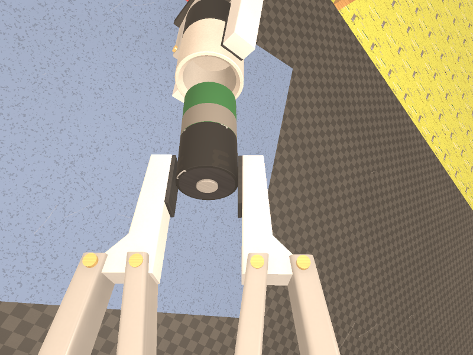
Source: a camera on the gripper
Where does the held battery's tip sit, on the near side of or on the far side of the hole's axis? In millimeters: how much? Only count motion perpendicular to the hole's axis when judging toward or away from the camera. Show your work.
Leading end at (210, 102), hole at (209, 82)
Gap along the axis ≈ 8.2 mm
Pushed straight in, it lands at (211, 91)
Its miss has a component of 8.7 px to the far side
Scale that way ≈ 1.57 px/mm
Offset = 8.7 / 1.57 = 5.5 mm
Final answer: Far side, 5.5 mm
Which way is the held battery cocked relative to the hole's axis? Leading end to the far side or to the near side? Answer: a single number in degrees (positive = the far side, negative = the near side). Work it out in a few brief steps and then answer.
Leading end at (210, 102)
50 mm back along its center line: (207, 184)
If it were straight, that would be at (202, 184)
The difference has a component of 0.4 px to the near side
At about 1.32 px/mm, that's 0.4 / 1.32 = 0.3 mm
Its back end leans asin(0.3 / 50) = 0° that way
Final answer: 0
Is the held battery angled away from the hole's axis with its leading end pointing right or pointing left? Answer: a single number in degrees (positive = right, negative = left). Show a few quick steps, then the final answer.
Leading end at (210, 102)
50 mm back along its center line: (207, 184)
If it were straight, that would be at (202, 184)
The difference has a component of 4.3 px right
At about 2.42 px/mm, that's 4.3 / 2.42 = 1.8 mm
Its back end leans asin(1.8 / 50) = 2° that way, so its leading end points left
Final answer: -2
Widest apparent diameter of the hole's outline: 54 px
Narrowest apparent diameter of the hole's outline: 44 px
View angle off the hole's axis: 39°
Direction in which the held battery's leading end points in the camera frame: [-0.03, -0.82, 0.57]
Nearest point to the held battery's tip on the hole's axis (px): (208, 93)
